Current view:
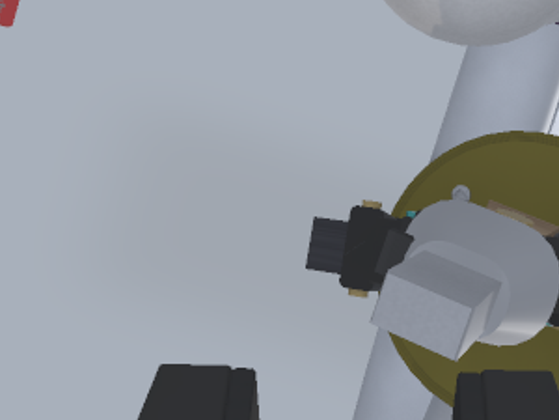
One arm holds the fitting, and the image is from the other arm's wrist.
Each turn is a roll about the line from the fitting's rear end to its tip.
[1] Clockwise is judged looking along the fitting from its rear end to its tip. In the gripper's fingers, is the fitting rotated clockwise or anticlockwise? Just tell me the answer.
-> anticlockwise
